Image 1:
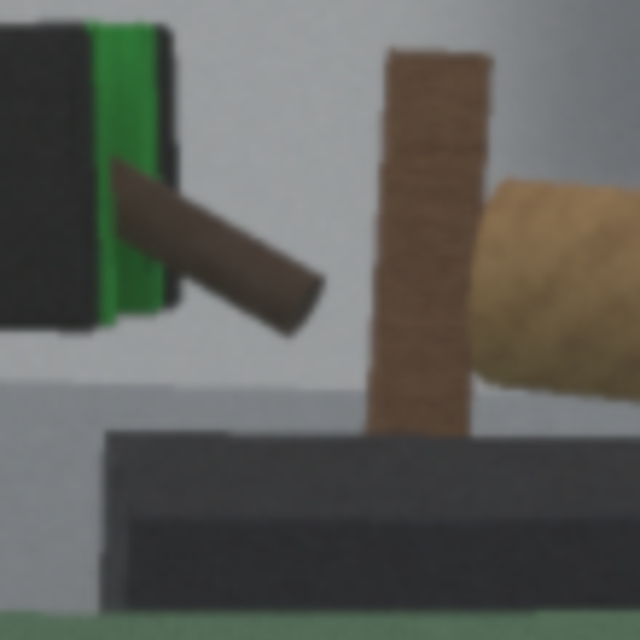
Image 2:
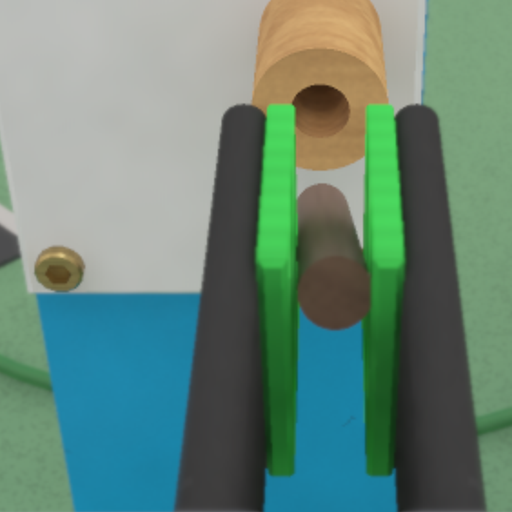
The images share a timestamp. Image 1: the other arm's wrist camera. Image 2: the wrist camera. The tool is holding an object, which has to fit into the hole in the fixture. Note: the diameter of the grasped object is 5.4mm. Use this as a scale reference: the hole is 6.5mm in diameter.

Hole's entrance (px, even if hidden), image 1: (500, 282)
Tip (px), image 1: (305, 307)
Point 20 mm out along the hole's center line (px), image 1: (243, 256)
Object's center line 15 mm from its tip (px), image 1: (140, 211)
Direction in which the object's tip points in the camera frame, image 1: [0.85, 0.46, -0.24]
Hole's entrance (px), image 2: (320, 111)
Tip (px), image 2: (321, 210)
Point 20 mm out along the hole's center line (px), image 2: (320, 211)
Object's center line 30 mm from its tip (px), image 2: (332, 274)
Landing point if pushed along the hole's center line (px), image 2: (321, 137)
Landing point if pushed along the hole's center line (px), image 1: (496, 328)

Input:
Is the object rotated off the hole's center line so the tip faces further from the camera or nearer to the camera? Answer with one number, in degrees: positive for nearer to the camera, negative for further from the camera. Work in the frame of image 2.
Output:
-23

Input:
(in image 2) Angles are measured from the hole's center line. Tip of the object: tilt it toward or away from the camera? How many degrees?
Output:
Toward, 23°

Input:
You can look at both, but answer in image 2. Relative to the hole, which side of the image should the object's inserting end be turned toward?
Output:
Right

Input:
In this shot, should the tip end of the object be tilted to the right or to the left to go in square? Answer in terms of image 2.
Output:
It should be tilted to the right.

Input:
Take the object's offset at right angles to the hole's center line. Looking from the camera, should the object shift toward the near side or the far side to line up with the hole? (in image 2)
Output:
Near side

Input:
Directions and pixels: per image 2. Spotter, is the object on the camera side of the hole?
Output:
No

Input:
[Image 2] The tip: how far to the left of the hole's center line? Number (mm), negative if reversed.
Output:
-0.2
